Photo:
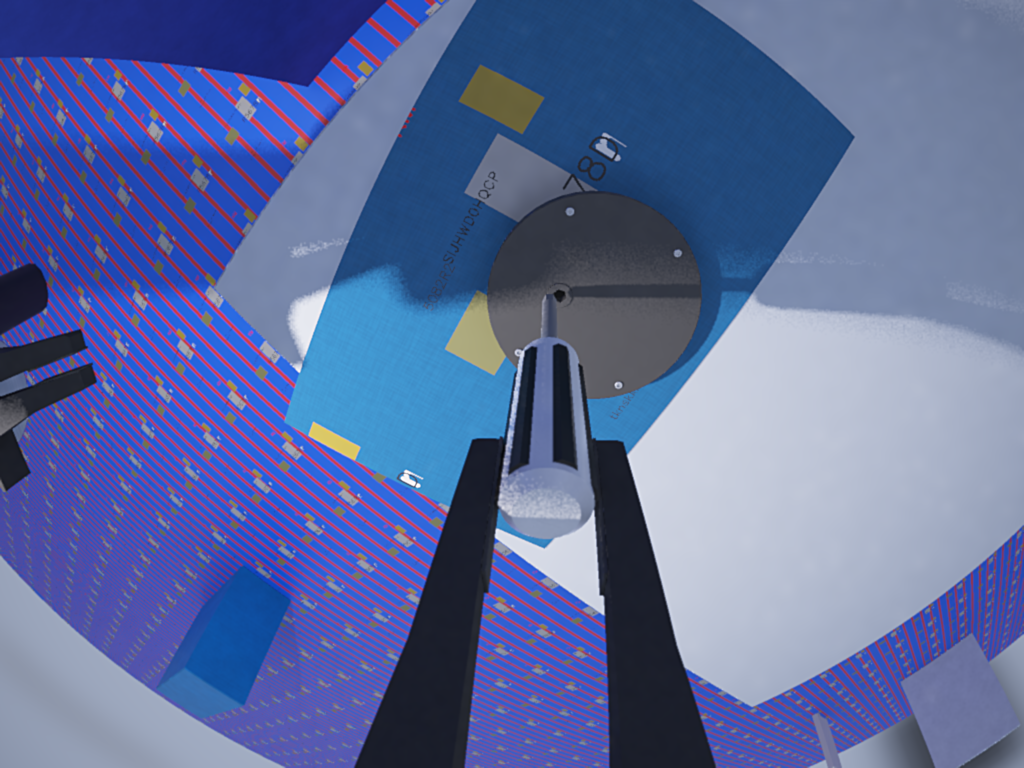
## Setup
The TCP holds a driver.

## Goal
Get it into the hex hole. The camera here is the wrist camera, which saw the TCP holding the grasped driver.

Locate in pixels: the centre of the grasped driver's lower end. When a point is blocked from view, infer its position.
(549, 299)
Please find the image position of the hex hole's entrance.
(559, 295)
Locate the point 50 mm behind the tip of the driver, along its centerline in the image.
(549, 336)
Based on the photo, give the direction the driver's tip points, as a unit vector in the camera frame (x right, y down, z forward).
[0.06, -0.46, 0.89]
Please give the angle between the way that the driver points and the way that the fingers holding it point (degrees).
6.4°
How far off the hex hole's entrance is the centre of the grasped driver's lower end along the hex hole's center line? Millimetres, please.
11.8 mm
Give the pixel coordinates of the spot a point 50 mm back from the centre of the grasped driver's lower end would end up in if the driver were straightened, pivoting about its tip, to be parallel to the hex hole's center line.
(550, 335)
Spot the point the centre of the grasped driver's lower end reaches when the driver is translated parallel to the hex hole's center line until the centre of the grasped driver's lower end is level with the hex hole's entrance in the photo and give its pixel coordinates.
(549, 293)
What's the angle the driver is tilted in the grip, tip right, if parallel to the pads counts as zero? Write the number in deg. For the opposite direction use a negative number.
0.0
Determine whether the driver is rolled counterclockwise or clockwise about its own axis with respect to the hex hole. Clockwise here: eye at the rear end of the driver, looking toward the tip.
Counterclockwise
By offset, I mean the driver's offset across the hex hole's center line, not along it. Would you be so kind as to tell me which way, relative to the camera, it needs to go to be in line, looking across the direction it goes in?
Away from the camera
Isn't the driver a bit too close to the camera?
Yes
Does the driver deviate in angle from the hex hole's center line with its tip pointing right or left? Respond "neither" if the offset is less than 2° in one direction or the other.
neither
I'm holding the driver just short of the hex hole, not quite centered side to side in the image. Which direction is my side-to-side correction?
Rightward.
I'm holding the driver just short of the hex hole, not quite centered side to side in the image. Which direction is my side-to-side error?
Leftward.
